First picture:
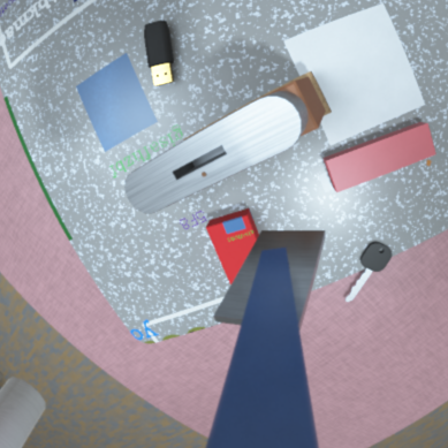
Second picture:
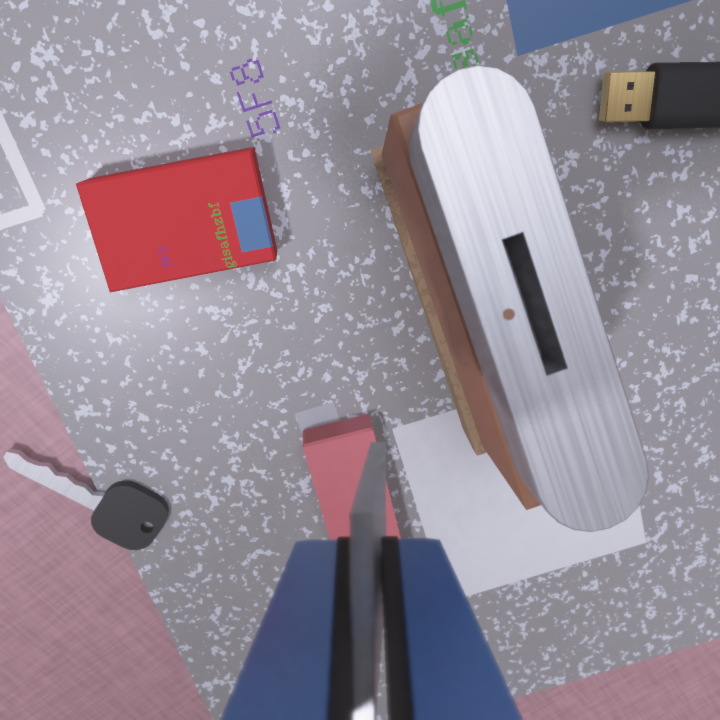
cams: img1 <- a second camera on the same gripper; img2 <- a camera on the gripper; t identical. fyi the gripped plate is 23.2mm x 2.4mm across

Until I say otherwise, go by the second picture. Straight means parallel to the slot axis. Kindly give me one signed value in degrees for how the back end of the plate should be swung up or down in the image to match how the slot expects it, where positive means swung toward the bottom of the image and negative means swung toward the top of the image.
+4°
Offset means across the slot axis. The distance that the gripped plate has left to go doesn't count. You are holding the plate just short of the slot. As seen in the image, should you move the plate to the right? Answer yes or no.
Yes
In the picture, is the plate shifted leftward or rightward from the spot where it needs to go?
It's shifted leftward.
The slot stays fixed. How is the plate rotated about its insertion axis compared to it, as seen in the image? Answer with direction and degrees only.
clockwise 19 degrees
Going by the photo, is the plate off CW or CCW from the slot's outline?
It's off 19° CW.
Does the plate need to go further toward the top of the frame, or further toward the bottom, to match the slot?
Further toward the top
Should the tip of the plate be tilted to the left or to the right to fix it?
The tip should be tilted to the left.
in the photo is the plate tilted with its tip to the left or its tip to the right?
right
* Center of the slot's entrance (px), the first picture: (198, 163)
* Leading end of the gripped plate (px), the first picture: (293, 233)
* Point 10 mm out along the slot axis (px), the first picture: (186, 171)
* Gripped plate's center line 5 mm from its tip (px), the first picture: (289, 240)
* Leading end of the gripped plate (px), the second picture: (379, 510)
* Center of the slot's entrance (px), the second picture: (535, 304)
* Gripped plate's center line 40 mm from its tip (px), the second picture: (364, 607)
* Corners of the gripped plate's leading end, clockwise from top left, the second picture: (371, 441), (385, 441), (387, 578), (372, 578)
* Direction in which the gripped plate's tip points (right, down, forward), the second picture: [0.07, -0.06, 1.00]
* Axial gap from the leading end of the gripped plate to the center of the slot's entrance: 6.5 mm
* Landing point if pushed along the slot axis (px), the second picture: (377, 497)
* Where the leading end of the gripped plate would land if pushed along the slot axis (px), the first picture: (295, 224)
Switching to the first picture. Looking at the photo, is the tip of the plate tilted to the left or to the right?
To the right.
